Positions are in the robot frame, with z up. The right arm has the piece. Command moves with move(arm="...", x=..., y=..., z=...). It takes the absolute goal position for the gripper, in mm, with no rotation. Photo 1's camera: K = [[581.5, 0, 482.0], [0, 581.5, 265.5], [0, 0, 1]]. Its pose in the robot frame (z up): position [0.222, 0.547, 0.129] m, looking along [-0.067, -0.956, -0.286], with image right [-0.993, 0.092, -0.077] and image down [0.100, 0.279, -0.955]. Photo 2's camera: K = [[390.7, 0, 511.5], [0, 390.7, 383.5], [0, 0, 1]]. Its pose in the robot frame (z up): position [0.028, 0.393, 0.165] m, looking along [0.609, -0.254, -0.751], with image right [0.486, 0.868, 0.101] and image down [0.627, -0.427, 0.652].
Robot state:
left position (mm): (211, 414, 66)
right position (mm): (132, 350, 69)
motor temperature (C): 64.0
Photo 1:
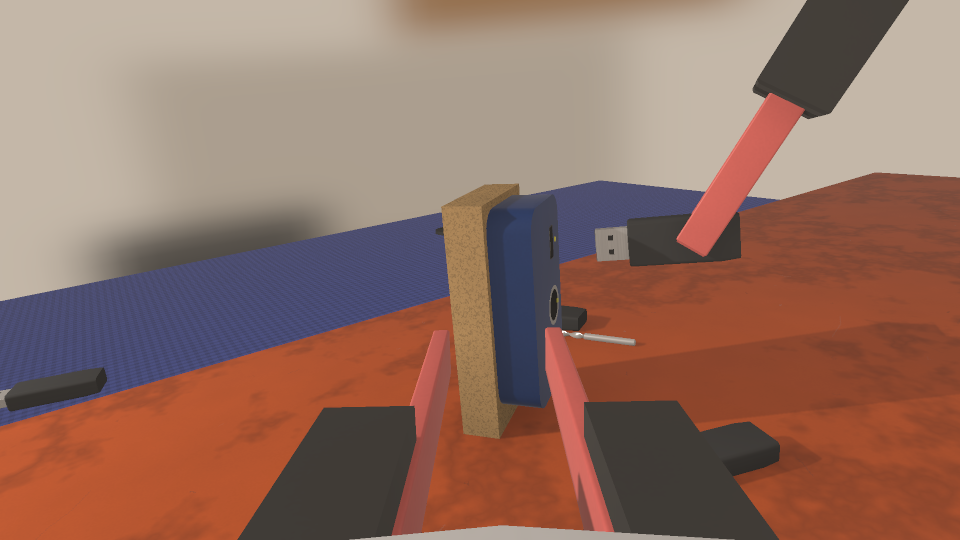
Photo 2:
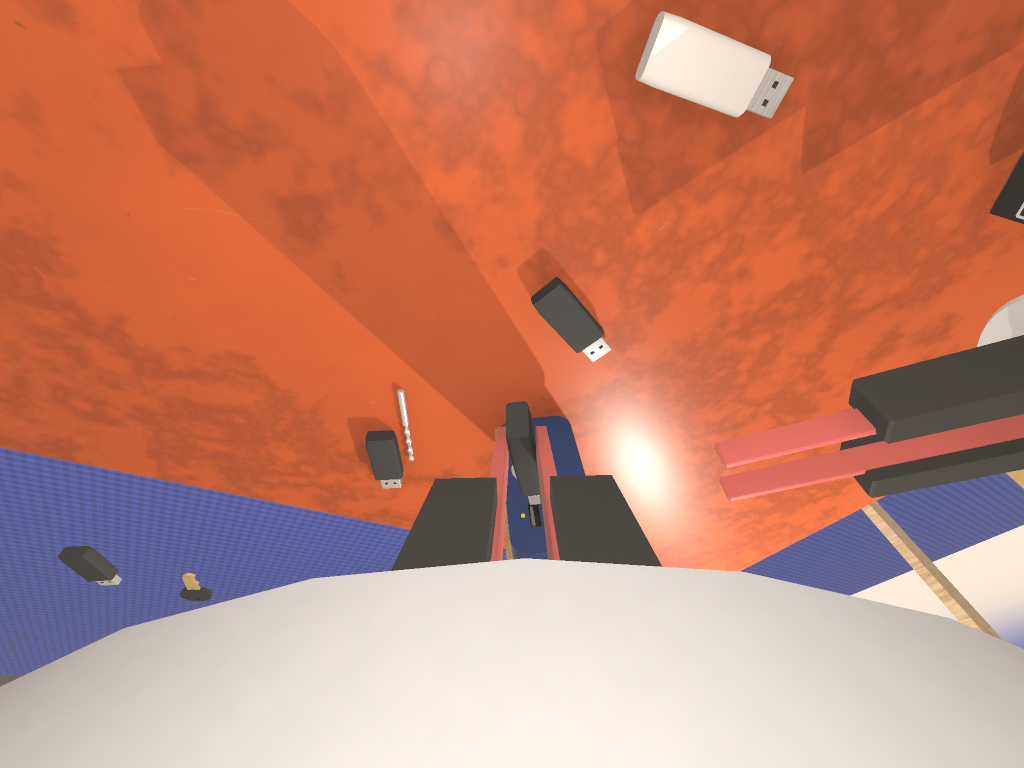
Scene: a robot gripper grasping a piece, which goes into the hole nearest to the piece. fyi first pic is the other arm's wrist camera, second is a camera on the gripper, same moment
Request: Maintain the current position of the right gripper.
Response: move(arm="right", x=132, y=350, z=69)

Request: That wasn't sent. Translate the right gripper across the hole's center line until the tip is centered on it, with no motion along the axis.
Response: move(arm="right", x=132, y=349, z=70)
